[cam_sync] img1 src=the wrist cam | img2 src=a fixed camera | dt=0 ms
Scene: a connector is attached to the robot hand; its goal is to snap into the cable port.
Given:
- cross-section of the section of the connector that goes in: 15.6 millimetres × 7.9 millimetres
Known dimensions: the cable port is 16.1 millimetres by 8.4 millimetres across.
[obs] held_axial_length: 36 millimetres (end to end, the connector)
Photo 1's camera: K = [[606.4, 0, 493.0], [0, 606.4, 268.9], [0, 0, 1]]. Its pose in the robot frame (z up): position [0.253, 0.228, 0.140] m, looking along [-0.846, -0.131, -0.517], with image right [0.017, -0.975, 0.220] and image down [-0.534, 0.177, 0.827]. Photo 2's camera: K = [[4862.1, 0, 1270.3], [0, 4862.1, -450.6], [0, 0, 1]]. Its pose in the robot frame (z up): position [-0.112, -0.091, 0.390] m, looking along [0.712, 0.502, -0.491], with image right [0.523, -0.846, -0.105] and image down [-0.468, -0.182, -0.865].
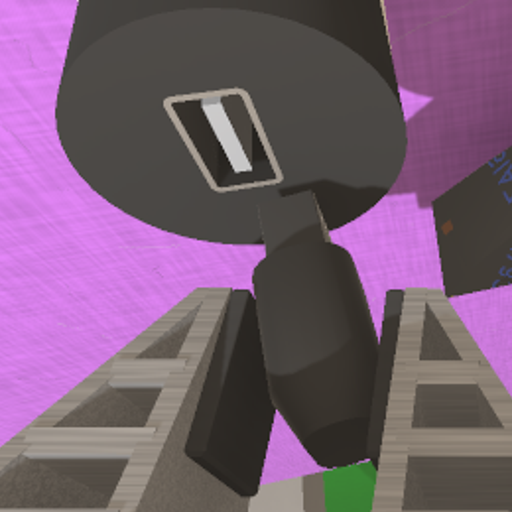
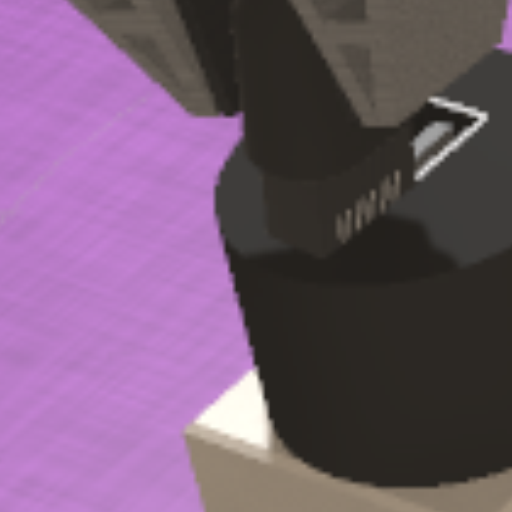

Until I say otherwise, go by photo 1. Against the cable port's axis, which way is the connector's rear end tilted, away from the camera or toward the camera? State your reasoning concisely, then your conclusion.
If it were straight, the connector would be seen about 52° from end-on
It's seen about 48° from end-on
Its rear end leans 52 - 48 = 4° toward the camera, so its tip points away from the camera
Answer: toward
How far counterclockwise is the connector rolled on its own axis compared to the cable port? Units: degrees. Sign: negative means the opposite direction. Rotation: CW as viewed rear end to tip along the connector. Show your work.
Across its tip, its midline runs from (273, 236) to (325, 222)
Matched to the cable port, that would run from (273, 236) to (325, 223)
So it's rolled about 1° counterclockwise
Answer: 1
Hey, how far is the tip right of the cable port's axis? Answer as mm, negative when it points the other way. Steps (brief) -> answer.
Tip at (299, 229), cable port at (228, 144)
Gap along the axis ≈ 4.0 mm
Pushed straight in, it lands at (298, 209)
Its miss has a component of 67.0 px right
Scale that way ≈ 7.33 px/mm
Offset = 67.0 / 7.33 = 9.1 mm
Answer: 9.1
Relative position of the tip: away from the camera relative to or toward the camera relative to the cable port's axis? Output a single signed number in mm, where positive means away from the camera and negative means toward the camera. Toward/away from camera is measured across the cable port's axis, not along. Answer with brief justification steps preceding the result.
Photo 1: tip at (299, 229), cable port at (228, 144)
Photo 2: tip at (342, 210), cable port at (406, 148)
Let g be the gap along the axis, d the offset away from photo 1's camera, and s the offset to the right in photo 1
s ≈ 9.1 mm
In photo 1 it looks 12.0 mm out along the axis: 0.71 g + 0.7 d - 0.05 s = 12.0
In photo 2 it looks -4.8 mm out along the axis: 0.82 g - 0.25 d - 0.51 s = -4.8
Solving: g = 4.0 mm, d = 13.7 mm
Answer: 13.7
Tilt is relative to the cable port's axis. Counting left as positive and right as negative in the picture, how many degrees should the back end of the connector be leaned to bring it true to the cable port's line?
6°
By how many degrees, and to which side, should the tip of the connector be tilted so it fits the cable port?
6° to the right
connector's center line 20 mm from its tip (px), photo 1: (323, 337)
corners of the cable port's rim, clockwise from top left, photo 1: (169, 102), (240, 93), (277, 178), (218, 188)
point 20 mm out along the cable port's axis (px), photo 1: (227, 267)
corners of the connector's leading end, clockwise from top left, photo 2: (266, 236), (360, 161), (417, 185), (323, 261)
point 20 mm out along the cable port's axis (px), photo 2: (371, 1)
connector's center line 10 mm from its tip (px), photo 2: (336, 136)
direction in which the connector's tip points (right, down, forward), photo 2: [-0.03, 0.86, 0.51]
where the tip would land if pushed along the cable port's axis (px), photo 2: (349, 240)
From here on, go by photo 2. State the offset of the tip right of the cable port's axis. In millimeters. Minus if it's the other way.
-8.2
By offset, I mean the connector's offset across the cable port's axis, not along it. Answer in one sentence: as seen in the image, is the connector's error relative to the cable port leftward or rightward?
Its error is leftward.
